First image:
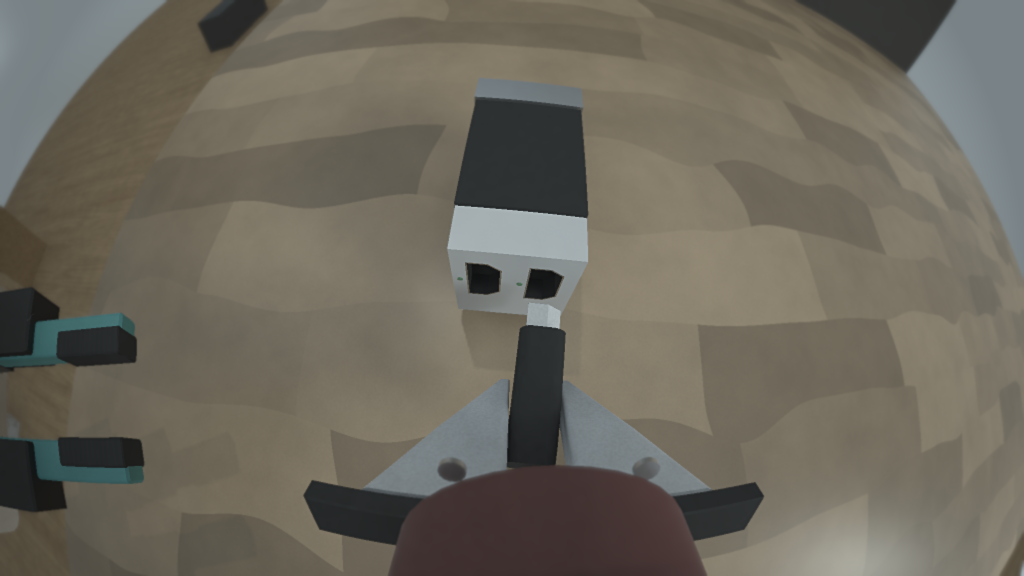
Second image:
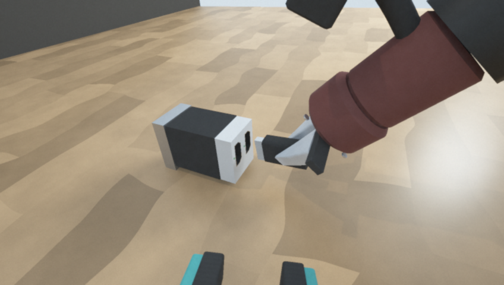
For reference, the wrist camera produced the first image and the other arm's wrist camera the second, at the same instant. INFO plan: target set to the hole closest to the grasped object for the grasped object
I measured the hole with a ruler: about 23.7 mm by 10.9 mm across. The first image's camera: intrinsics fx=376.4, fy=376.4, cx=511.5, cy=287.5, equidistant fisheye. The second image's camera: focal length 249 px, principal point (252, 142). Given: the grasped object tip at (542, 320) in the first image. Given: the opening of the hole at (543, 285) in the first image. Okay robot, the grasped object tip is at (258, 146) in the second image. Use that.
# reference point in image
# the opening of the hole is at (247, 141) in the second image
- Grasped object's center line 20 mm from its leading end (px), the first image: (537, 374)
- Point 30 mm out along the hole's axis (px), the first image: (539, 370)
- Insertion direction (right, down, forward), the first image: [0.07, -0.91, 0.42]
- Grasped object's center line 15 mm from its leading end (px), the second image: (272, 149)
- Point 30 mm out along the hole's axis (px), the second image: (276, 148)
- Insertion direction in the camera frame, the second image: [-0.91, -0.22, 0.36]
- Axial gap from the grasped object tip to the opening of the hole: 11.1 mm
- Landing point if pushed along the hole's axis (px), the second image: (248, 144)
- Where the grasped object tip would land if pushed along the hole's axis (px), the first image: (543, 290)
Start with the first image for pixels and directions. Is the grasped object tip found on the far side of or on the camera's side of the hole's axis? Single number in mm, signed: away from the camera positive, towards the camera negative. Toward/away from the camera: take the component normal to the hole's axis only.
4.1
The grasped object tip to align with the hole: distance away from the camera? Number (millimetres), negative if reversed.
-4.1
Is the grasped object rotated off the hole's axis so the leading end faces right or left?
Right
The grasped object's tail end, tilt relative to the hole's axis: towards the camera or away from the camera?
Towards
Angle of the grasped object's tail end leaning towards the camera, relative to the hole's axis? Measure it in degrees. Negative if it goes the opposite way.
6.8
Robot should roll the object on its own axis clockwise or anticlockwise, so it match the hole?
clockwise
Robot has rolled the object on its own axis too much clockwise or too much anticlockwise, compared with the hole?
anticlockwise
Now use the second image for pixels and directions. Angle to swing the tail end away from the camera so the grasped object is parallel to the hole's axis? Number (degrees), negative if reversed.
6.4
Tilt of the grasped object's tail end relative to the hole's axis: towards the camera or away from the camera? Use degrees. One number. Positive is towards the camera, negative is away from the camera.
6.4
